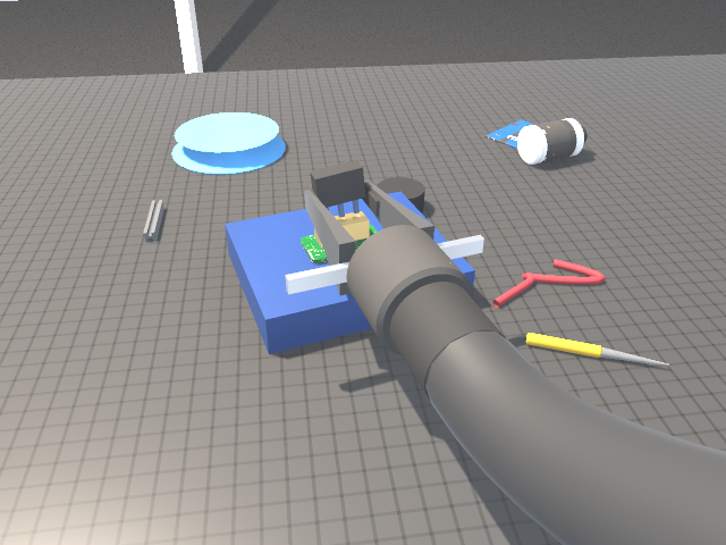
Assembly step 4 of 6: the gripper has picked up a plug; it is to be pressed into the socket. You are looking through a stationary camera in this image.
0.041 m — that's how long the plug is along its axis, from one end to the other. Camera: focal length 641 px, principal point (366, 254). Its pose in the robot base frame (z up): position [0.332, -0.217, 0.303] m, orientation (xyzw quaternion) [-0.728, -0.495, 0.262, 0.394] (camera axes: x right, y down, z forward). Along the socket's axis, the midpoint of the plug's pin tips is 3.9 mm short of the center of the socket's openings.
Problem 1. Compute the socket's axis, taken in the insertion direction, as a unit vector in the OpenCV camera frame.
[-0.01, 0.83, 0.55]
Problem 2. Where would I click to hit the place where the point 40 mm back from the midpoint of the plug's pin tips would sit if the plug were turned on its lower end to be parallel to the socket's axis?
(341, 168)
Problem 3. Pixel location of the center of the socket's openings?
(341, 220)
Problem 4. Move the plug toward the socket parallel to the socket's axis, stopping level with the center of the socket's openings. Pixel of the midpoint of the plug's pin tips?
(341, 220)
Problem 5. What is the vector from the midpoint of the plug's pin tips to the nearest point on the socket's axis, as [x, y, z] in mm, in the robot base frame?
[0.0, -0.3, 0.0]
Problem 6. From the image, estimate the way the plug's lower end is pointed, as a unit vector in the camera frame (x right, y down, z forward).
[0.07, 0.80, 0.59]
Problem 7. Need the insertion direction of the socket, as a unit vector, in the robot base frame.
[0.00, 0.00, -1.00]
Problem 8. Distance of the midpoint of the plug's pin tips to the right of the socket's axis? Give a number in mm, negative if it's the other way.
0
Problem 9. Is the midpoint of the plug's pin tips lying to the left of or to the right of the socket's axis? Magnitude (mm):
0 mm
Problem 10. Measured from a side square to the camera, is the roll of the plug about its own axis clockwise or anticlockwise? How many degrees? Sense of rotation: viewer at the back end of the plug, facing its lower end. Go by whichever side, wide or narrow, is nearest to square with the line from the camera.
anticlockwise, 16°
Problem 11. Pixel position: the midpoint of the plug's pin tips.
(341, 215)
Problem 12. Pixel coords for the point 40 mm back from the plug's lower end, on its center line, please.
(336, 170)
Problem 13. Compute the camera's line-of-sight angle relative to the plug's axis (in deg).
57°
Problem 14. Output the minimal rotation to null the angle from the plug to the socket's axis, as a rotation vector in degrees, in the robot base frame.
[-5, -1, 0]
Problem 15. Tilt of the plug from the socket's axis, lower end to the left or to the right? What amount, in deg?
right, 5°
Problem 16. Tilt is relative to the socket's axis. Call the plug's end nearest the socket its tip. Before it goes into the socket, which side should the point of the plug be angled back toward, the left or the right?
It should be angled back toward the left.
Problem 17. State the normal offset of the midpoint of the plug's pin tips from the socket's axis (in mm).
0 mm
